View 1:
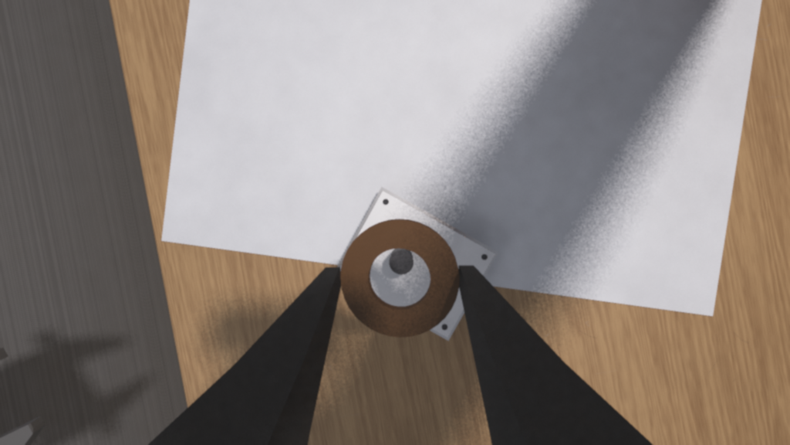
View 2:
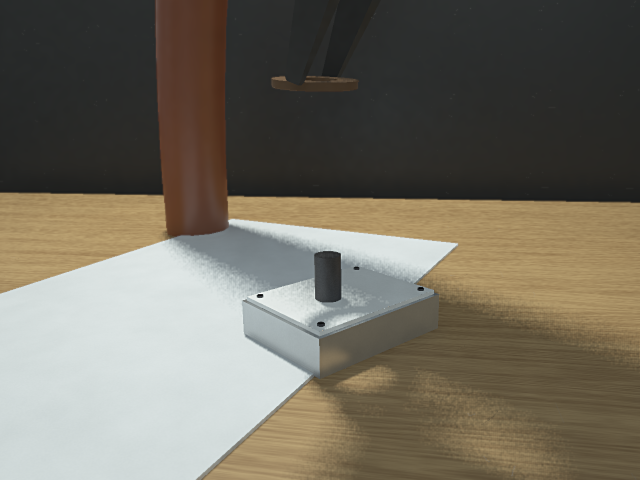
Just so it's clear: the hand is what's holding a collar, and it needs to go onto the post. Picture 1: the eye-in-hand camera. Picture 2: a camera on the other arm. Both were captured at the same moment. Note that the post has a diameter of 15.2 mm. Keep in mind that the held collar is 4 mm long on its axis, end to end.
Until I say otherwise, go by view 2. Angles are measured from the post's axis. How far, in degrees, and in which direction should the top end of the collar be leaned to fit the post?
2° to the left
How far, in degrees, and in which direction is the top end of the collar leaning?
2° to the right
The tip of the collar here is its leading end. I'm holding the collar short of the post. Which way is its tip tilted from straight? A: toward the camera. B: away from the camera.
B
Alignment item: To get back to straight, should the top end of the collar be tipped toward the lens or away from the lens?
The top end should be tipped 6° away from the lens.
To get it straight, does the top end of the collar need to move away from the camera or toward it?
Away
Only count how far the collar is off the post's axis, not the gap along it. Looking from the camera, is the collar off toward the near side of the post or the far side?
Far side
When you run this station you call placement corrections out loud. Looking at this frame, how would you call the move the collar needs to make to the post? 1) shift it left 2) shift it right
2
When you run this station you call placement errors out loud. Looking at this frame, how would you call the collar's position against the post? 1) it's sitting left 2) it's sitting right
1
